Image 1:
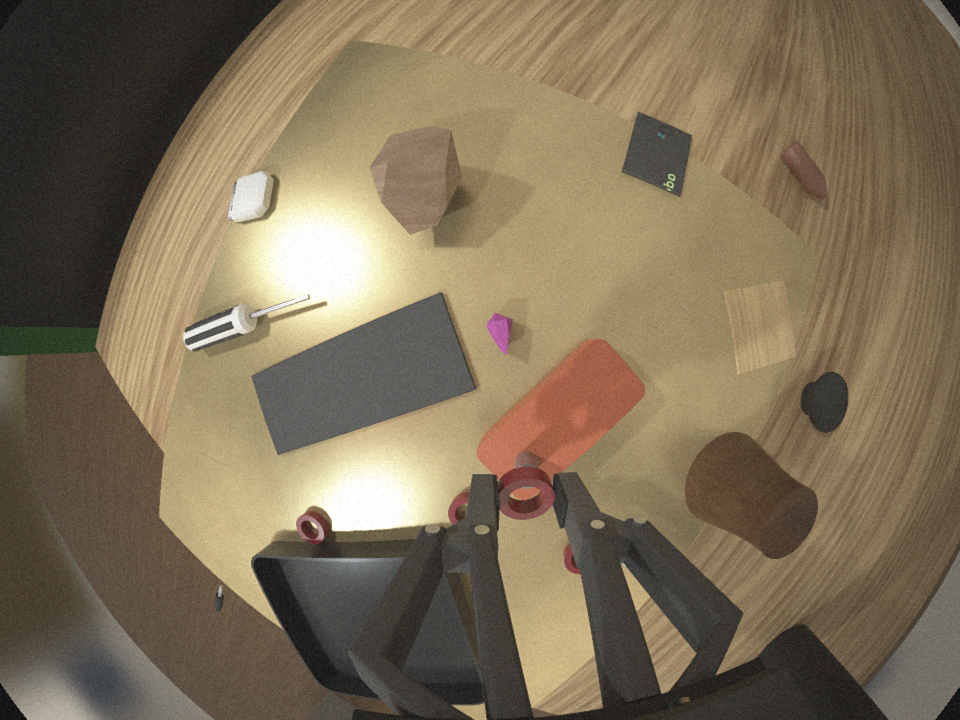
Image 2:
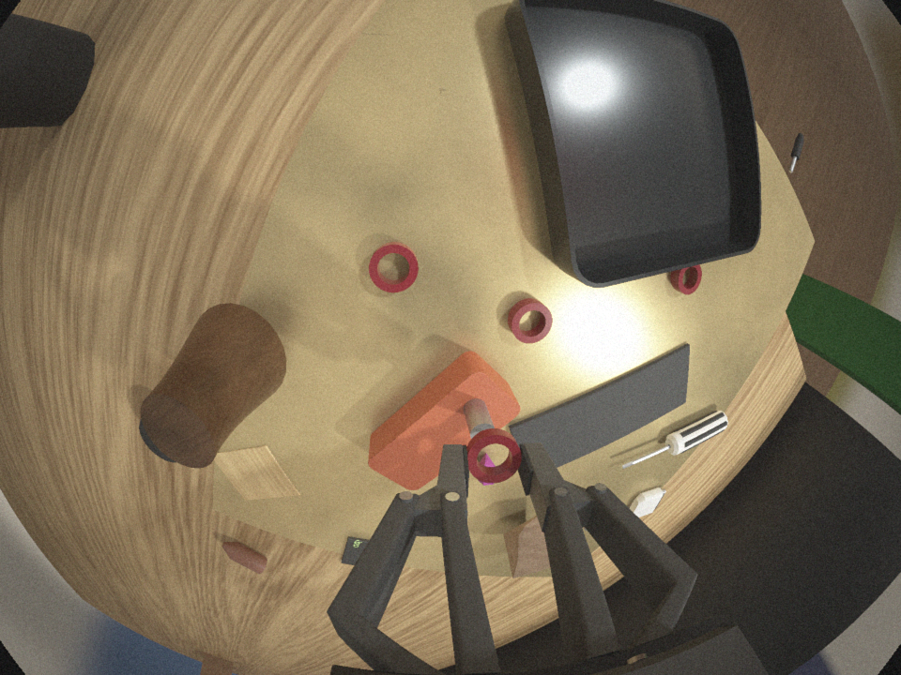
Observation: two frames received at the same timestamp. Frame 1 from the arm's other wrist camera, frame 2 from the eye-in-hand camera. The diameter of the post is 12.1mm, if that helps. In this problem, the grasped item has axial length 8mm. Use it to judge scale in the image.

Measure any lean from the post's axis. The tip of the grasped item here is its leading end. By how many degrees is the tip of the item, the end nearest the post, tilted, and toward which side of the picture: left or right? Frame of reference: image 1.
6° to the left

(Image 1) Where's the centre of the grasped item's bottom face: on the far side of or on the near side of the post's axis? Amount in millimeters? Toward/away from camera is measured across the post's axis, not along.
Near side, 0.2 mm

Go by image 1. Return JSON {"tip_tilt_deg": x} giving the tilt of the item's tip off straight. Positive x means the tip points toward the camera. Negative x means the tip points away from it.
{"tip_tilt_deg": 20}

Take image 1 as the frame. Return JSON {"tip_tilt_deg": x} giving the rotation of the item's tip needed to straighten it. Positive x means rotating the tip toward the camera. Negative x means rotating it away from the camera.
{"tip_tilt_deg": -20}
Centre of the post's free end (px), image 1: x=526, y=476
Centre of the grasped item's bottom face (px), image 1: x=523, y=487
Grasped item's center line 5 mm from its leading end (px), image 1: x=525, y=495
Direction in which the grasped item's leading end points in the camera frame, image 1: [-0.01, -0.36, 0.93]
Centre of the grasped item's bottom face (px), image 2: x=492, y=452
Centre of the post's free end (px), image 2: x=482, y=433
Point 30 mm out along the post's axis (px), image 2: x=498, y=480
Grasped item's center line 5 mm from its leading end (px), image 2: x=493, y=456
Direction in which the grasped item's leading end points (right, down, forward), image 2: [-0.01, -0.09, 1.00]
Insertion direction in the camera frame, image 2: [-0.13, -0.41, 0.90]
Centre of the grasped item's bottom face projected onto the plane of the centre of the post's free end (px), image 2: x=485, y=433
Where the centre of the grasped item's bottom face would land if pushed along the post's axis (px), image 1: x=523, y=476

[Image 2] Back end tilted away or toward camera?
toward

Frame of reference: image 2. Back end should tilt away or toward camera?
away
